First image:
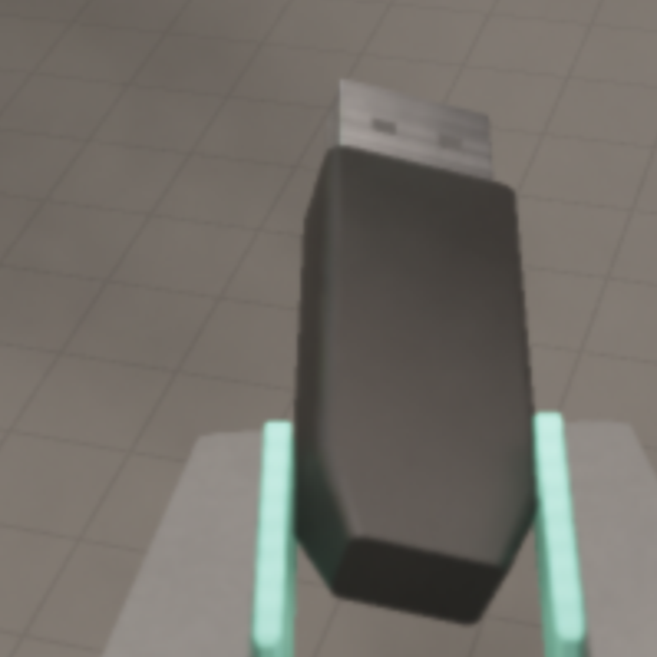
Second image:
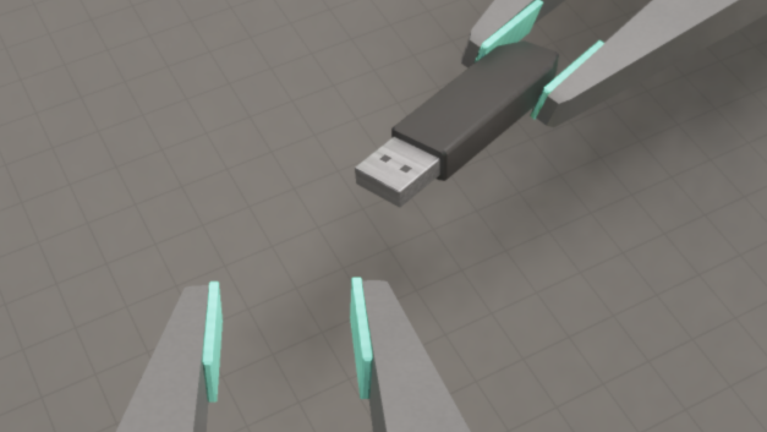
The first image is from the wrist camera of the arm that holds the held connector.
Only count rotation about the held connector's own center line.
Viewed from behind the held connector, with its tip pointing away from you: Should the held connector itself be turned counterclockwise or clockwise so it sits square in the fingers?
counterclockwise
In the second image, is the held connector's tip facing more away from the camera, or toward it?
toward
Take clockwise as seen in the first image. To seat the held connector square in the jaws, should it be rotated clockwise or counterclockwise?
counterclockwise
